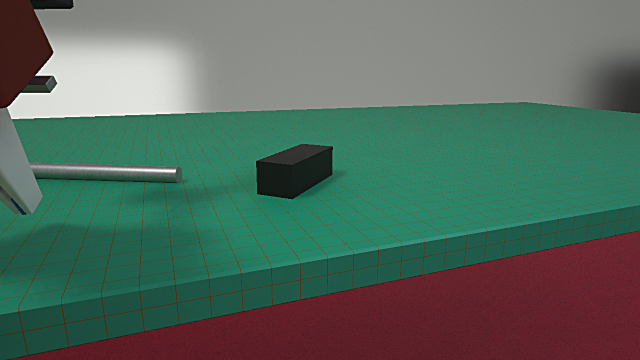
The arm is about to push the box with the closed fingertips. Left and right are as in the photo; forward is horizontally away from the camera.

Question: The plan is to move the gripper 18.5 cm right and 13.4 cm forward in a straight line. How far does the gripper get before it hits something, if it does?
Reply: About 17.7 cm
